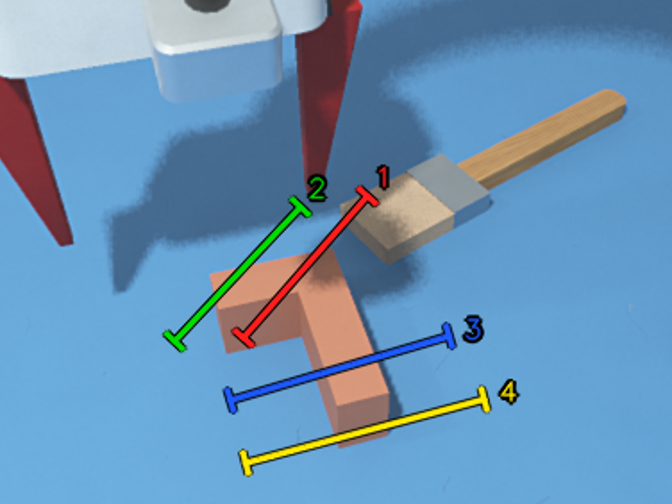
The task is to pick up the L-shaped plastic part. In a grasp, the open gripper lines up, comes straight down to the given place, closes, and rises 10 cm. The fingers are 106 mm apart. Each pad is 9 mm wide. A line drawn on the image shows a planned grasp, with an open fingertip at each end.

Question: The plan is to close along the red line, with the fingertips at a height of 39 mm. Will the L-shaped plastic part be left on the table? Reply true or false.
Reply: true
